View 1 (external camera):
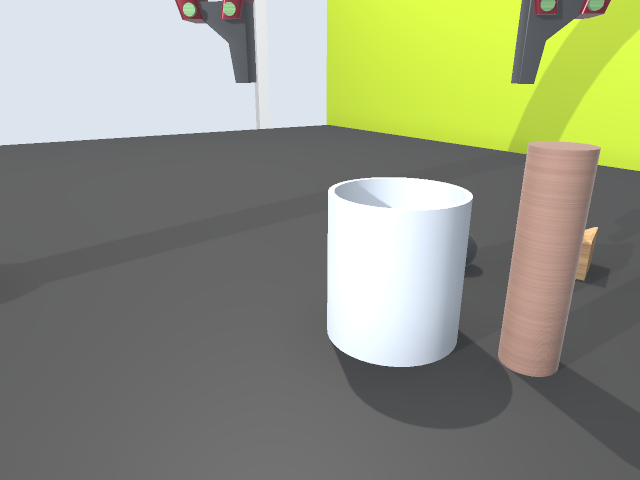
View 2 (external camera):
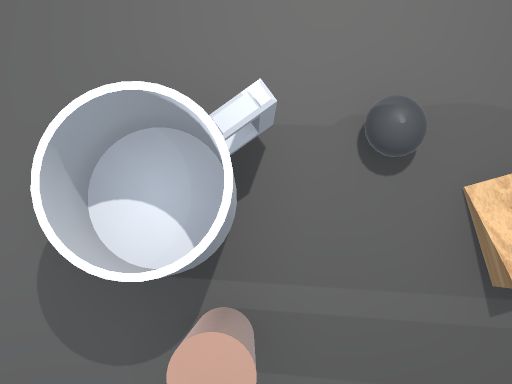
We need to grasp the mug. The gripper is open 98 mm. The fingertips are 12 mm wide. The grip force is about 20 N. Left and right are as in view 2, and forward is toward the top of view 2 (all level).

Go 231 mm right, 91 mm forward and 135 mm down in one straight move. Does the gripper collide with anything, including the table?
Yes
